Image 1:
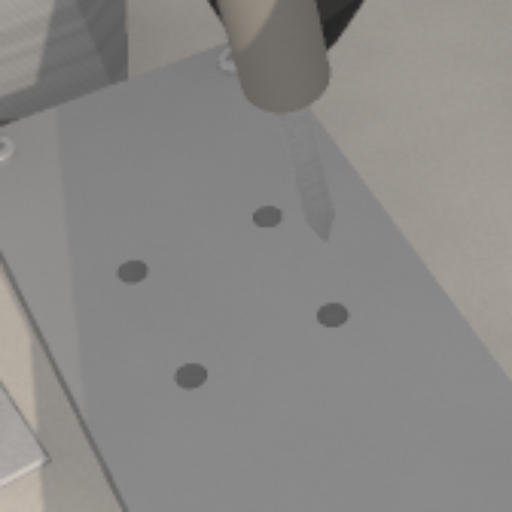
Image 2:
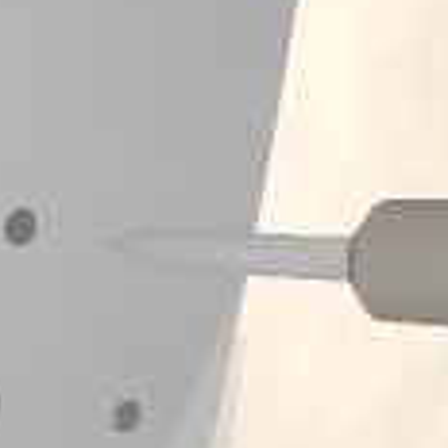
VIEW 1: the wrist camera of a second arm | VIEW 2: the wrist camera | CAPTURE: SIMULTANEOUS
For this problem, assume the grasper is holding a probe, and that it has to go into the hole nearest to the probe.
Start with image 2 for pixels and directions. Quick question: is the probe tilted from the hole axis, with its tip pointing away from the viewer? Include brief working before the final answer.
If it were straight, the probe would be seen about 37° from end-on
It's seen about 45° from end-on
Its back end leans 45 - 37 = 8° away from the viewer, so its tip points toward the viewer
So: no

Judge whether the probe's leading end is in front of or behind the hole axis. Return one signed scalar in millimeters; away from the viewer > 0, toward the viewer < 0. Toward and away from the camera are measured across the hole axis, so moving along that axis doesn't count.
-0.1

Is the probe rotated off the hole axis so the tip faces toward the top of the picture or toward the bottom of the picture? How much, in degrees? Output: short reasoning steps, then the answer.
Tip at x=101, y=244
30 mm back along its center line: x=357, y=259
If it were straight, that would be at x=323, y=293
The difference has a component of 40.8 px toward the top of the picture
At about 12.34 px/mm, that's 40.8 / 12.34 = 3.3 mm
Its back end leans asin(3.3 / 30) = 6° that way, so its tip points toward the bottom of the picture
So: 6° down

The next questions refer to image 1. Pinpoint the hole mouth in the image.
x=332, y=315

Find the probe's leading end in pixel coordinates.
x=325, y=240

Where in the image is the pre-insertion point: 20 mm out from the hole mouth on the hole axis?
x=322, y=211

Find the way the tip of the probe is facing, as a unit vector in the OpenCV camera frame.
[0.13, 0.61, 0.78]

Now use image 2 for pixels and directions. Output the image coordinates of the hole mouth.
x=20, y=227

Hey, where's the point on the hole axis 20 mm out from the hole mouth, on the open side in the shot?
x=133, y=253

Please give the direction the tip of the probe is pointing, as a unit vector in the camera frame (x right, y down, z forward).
[-0.64, 0.10, 0.76]

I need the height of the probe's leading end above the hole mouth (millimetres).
14.7

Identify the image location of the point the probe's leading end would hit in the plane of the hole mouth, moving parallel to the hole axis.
x=20, y=225

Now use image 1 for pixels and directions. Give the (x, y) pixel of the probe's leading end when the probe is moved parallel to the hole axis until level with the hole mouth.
x=333, y=315

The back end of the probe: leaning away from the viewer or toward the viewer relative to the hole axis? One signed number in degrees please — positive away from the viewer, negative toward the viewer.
-8

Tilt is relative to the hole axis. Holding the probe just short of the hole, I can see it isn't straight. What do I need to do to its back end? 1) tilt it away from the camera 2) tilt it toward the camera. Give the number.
1

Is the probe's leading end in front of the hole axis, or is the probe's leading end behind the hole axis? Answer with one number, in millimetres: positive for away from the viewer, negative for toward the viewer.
-0.1
